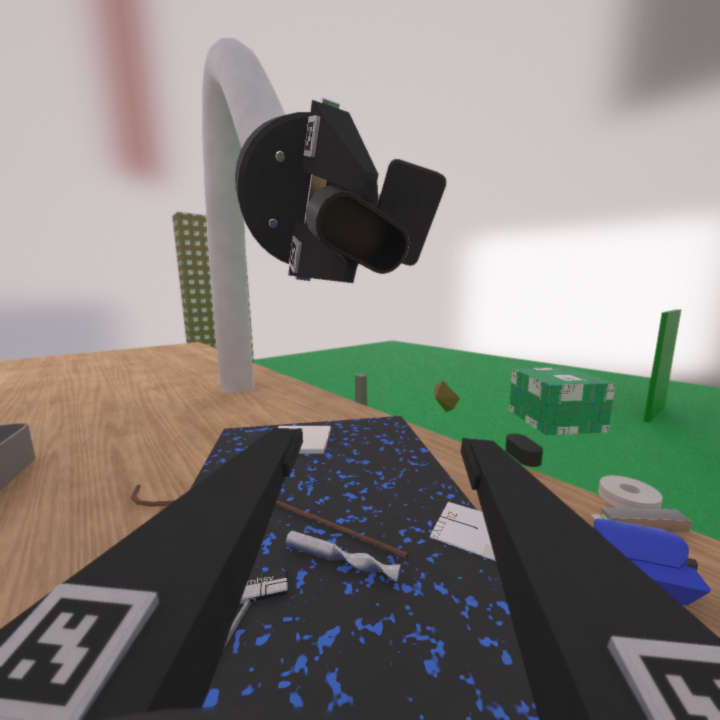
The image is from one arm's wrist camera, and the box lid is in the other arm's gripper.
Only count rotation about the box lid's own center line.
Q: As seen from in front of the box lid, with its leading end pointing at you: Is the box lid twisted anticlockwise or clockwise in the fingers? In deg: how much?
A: 18° clockwise

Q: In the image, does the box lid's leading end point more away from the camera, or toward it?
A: toward
